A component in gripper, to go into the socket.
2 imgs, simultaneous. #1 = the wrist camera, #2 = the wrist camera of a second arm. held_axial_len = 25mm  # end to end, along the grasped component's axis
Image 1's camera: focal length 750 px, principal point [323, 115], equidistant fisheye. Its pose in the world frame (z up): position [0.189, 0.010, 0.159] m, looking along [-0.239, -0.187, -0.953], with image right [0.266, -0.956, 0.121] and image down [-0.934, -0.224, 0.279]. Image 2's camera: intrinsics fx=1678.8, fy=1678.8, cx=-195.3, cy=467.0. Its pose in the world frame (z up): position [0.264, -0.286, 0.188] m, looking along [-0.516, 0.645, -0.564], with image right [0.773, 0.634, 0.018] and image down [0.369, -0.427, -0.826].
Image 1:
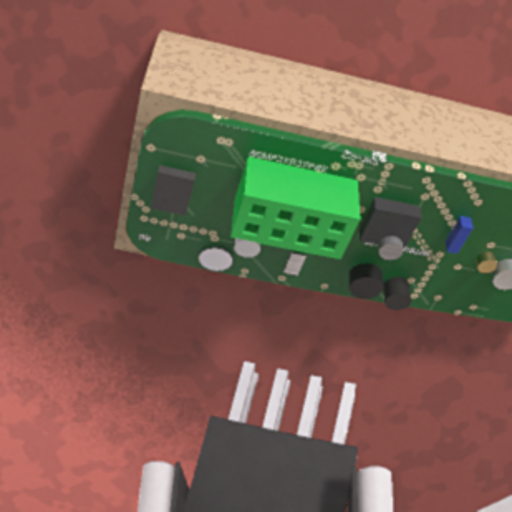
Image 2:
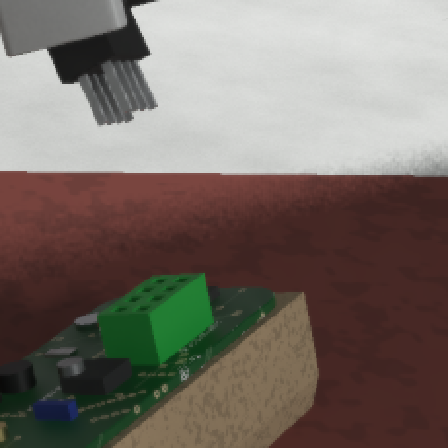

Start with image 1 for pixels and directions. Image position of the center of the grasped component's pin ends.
[300, 379]
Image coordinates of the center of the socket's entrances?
[294, 228]
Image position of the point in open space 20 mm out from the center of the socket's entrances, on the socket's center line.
[292, 313]
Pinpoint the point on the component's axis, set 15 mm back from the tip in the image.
[277, 473]
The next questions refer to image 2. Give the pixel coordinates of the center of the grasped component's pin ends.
[128, 115]
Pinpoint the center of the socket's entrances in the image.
[150, 293]
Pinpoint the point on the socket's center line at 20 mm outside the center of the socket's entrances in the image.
[129, 196]
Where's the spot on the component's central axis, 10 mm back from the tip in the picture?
[106, 67]
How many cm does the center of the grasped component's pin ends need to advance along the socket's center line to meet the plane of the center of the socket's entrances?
3.55 cm
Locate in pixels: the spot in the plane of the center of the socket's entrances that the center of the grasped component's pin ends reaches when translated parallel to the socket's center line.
[166, 293]
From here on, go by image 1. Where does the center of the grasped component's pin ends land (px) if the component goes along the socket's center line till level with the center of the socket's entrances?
[302, 215]
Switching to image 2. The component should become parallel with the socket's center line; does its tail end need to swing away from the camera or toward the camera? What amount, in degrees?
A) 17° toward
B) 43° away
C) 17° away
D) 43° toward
A
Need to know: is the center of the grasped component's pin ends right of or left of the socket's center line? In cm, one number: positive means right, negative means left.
+0.30
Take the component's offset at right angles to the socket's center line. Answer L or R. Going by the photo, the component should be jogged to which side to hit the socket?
L
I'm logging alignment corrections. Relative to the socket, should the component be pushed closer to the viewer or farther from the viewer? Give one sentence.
It should be pushed farther from the viewer.
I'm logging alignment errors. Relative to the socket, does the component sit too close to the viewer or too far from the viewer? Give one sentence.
It sits too close to the viewer.
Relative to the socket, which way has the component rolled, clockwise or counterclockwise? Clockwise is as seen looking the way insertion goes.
counterclockwise
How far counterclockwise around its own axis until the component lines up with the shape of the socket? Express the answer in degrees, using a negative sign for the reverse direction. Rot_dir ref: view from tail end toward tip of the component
-16
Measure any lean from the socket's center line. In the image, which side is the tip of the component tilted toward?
Right
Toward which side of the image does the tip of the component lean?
Right
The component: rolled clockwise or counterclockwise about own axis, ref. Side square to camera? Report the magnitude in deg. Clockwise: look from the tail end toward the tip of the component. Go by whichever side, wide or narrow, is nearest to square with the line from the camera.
clockwise, 17°
